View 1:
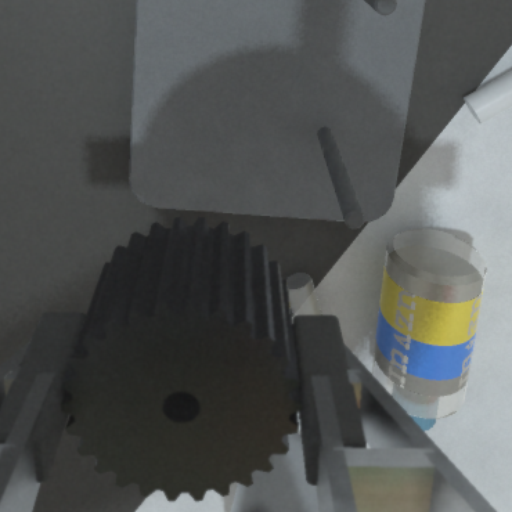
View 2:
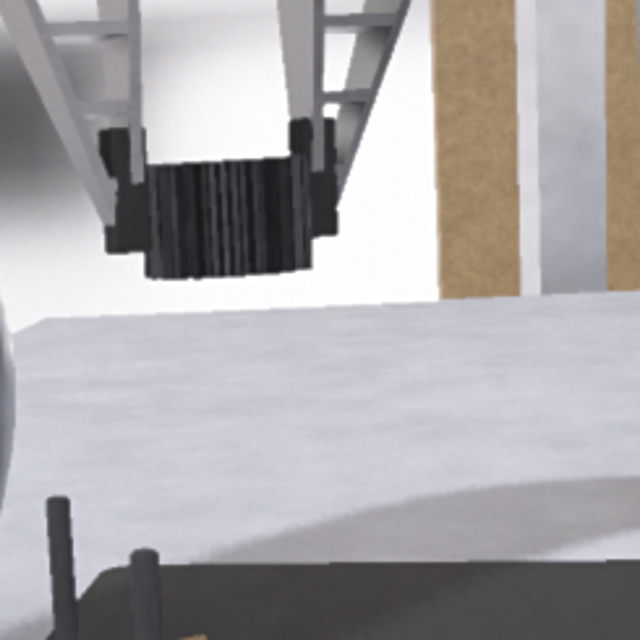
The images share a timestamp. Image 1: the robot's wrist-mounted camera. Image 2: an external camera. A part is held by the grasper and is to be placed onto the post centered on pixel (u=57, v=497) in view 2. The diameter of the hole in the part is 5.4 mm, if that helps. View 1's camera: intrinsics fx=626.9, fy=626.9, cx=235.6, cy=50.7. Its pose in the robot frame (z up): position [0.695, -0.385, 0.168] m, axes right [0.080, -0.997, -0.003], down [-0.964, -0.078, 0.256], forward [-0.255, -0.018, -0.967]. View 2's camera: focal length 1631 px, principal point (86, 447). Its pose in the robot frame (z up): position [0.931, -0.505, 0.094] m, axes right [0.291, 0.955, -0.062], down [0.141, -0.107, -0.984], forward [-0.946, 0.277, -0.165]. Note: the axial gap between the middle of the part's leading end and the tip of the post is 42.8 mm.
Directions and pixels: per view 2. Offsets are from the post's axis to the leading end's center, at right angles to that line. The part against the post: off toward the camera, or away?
away
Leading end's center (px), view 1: (192, 303)
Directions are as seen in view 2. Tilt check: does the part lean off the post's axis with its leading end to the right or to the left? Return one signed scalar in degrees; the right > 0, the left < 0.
0
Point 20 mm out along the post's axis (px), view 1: (372, 269)
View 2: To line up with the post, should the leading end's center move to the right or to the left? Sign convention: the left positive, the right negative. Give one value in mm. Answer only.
37.2
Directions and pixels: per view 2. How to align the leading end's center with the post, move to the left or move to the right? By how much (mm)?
Left, 37.2 mm
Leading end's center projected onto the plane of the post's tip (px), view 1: (204, 189)
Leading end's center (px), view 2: (228, 273)
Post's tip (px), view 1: (355, 221)
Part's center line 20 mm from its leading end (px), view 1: (183, 392)
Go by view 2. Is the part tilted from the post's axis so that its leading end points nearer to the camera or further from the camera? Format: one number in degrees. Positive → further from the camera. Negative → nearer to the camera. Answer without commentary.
0
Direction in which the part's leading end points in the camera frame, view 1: [0.00, -0.26, 0.97]
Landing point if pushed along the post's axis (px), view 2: (238, 480)
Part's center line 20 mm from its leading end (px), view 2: (224, 173)
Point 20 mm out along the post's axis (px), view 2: (50, 400)
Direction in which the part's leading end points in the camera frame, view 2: [0.06, 0.98, 0.17]
